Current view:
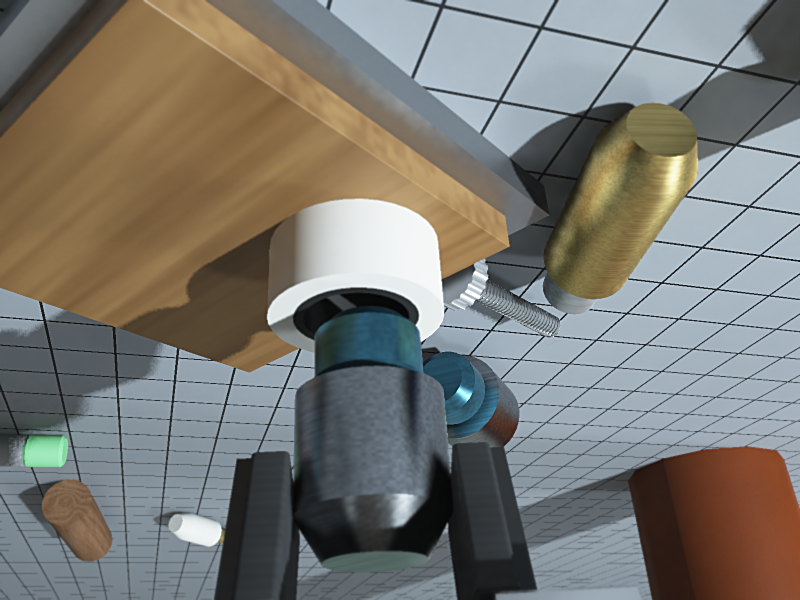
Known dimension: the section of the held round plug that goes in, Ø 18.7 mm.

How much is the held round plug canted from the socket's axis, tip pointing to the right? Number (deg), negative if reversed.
0
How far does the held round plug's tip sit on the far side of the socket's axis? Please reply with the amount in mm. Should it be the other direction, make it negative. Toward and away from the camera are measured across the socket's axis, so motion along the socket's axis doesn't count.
-2
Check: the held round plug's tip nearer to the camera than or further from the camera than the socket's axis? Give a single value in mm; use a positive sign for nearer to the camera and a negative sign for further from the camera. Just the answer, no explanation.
2
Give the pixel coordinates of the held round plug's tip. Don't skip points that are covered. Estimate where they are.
[367, 323]
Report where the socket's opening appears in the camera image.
[356, 319]
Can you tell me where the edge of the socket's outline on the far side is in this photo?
[357, 342]
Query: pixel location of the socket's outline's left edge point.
[303, 320]
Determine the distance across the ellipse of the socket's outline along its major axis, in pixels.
106
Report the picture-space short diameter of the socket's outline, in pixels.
50
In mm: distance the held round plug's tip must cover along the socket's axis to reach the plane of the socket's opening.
2 mm
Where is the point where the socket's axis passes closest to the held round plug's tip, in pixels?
[356, 328]
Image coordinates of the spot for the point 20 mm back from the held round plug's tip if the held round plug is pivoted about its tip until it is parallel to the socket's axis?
[371, 430]
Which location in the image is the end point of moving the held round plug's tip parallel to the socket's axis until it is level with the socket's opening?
[366, 313]
